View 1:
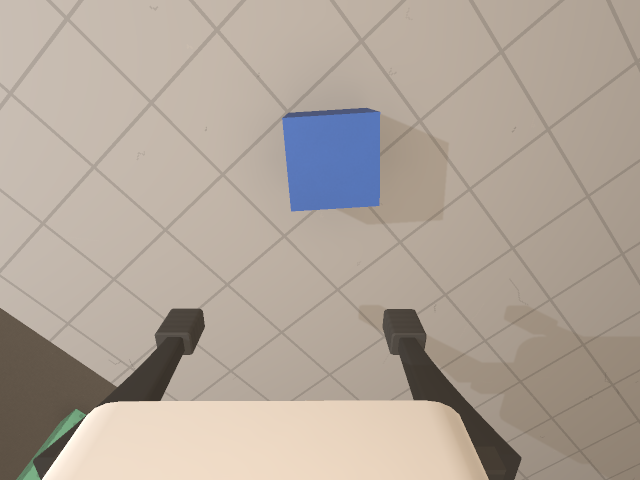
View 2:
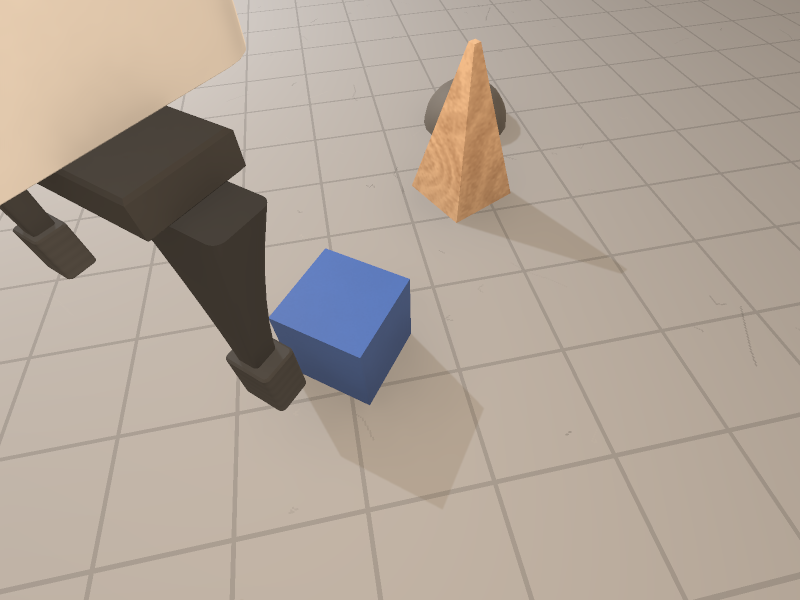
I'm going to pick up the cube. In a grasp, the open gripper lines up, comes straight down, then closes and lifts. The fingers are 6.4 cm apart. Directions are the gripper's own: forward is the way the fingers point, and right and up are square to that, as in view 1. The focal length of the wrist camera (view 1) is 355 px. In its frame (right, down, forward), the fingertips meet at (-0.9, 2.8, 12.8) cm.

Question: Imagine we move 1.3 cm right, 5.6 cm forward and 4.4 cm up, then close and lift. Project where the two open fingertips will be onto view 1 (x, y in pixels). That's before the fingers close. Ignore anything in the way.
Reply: (258, 164) and (397, 165)

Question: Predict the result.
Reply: It's held firmly, and lifts cleanly.

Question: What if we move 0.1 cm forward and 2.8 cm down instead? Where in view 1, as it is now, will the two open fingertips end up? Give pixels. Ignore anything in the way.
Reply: (212, 376) and (376, 376)

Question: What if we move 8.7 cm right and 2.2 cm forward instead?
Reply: (427, 288) and (577, 288)
